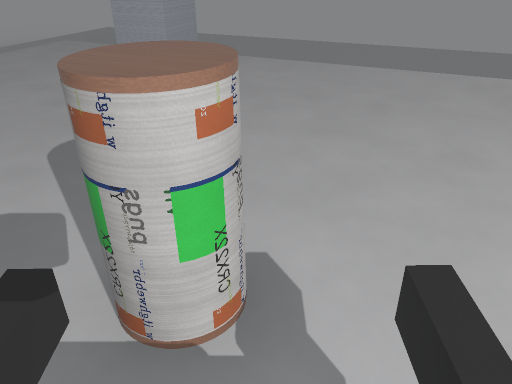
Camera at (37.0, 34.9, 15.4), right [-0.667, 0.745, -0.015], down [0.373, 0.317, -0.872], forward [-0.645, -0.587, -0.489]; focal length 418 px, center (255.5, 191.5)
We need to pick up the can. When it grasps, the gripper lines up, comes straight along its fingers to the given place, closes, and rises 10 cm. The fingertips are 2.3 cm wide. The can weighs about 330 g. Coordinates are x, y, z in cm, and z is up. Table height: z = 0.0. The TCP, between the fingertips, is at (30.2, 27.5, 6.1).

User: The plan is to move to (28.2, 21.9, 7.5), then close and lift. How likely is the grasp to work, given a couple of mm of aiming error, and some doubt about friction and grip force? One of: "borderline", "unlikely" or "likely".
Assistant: borderline
